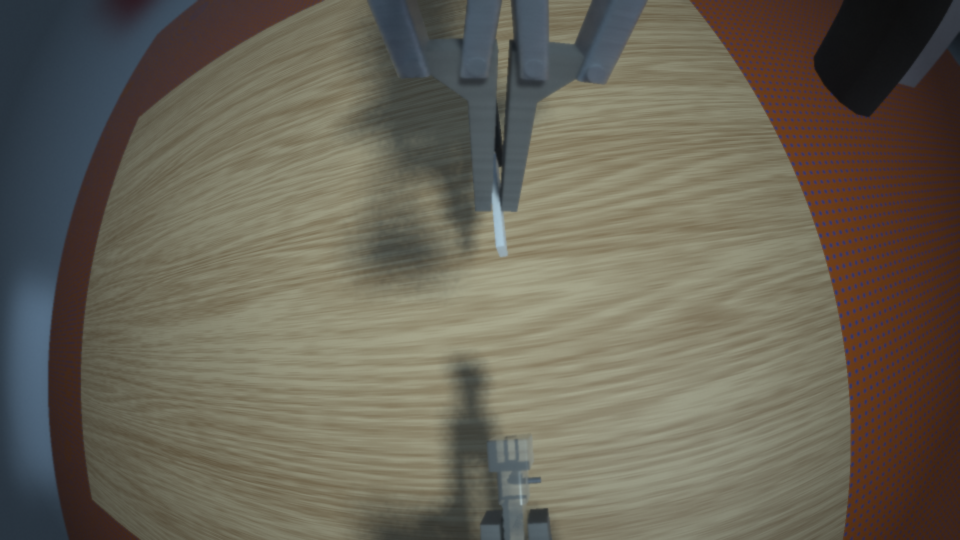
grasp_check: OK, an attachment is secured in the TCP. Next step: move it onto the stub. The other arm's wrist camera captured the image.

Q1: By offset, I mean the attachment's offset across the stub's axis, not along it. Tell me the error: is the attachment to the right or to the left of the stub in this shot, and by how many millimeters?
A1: To the left, 1.7 millimeters

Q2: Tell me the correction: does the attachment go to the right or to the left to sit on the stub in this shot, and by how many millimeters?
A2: To the right, 1.7 millimeters

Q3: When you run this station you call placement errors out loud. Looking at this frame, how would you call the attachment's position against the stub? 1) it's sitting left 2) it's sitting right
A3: 1
